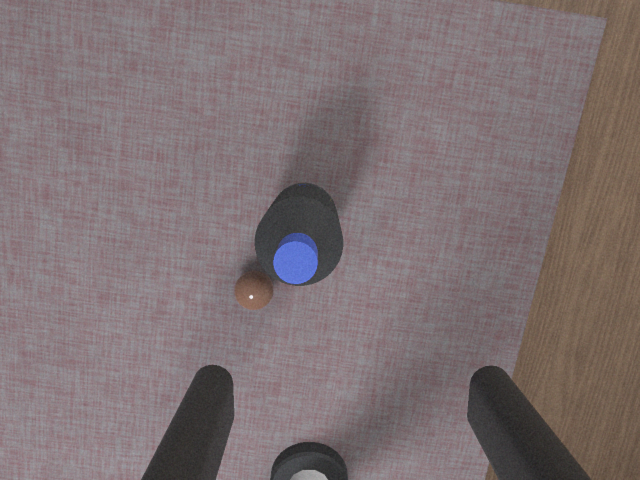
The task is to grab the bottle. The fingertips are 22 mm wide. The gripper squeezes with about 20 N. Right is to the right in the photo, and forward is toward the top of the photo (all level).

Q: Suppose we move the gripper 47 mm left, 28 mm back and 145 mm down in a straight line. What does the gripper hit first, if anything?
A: Nothing
